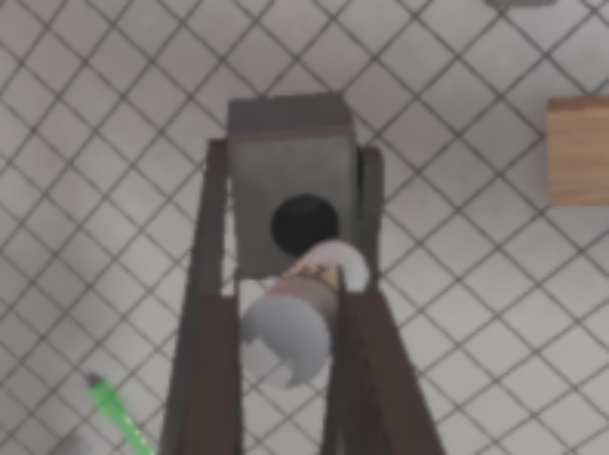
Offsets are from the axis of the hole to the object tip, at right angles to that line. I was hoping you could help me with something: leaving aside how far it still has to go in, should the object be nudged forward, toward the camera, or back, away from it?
back
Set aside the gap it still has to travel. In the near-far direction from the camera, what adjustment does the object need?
Move it farther from the camera.
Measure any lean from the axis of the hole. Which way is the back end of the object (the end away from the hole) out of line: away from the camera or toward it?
Toward it
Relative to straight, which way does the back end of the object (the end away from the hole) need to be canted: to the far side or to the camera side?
Far side
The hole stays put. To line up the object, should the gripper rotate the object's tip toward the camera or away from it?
Rotate the tip 18° toward the camera.
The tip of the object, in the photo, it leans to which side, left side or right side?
right
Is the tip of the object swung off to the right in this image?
Yes.
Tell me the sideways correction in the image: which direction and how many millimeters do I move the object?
Left, 4 mm
